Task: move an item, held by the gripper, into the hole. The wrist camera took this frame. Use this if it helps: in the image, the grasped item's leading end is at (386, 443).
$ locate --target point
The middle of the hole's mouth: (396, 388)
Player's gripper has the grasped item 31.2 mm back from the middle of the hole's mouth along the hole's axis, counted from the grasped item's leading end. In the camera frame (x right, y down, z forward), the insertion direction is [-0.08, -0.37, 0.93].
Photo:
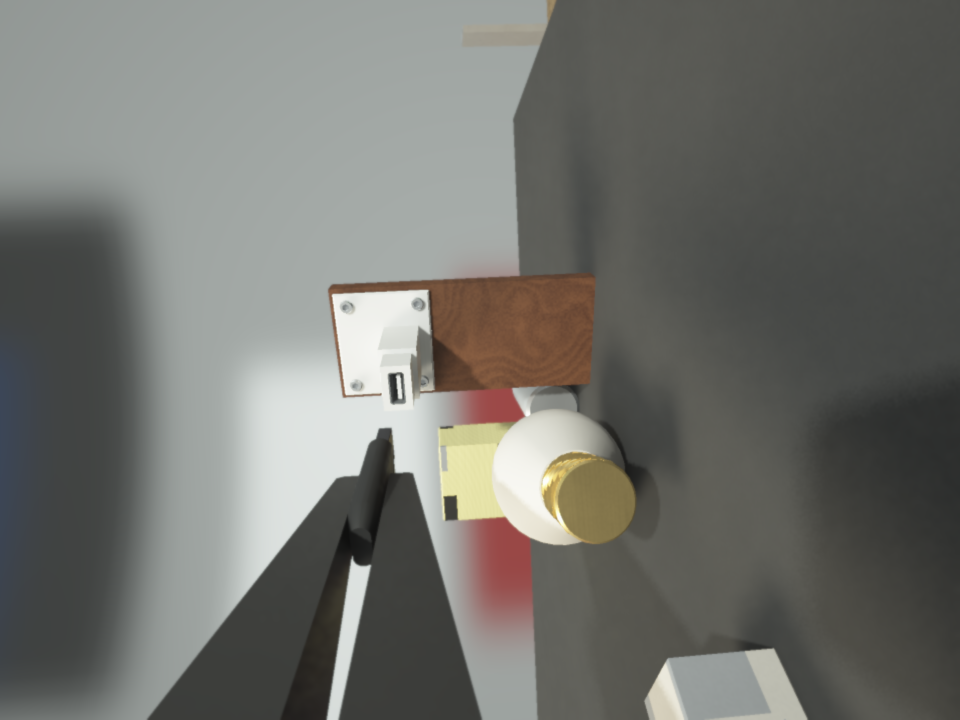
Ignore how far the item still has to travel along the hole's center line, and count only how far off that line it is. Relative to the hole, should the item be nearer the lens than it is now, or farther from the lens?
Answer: Nearer

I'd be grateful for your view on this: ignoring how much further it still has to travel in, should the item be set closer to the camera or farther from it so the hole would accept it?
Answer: closer

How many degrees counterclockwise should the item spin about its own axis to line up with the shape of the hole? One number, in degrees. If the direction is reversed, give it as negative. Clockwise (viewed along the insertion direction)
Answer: 0

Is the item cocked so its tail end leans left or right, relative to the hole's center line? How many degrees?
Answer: left, 2°

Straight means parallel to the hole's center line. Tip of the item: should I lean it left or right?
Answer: Left.

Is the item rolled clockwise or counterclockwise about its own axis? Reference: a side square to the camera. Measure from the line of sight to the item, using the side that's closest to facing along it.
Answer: counterclockwise
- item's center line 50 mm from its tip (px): (361, 546)
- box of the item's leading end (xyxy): [378, 427, 395, 458]
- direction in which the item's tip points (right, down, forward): [-0.04, -0.36, 0.93]
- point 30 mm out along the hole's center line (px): (390, 426)
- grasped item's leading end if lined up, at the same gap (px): (390, 428)
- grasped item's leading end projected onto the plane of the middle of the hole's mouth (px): (393, 401)
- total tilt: 2°
